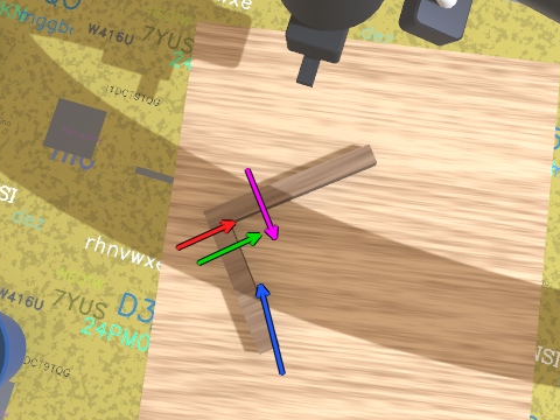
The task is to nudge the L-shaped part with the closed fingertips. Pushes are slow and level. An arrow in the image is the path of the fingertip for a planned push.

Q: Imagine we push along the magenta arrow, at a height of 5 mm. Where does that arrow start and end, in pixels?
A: From (247, 170) to (274, 237)

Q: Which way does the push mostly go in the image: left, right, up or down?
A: down

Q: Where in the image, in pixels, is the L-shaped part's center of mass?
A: (271, 230)

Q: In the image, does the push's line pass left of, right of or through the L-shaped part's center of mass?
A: Through it

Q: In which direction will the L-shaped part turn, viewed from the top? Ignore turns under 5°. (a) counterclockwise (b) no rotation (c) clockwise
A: b
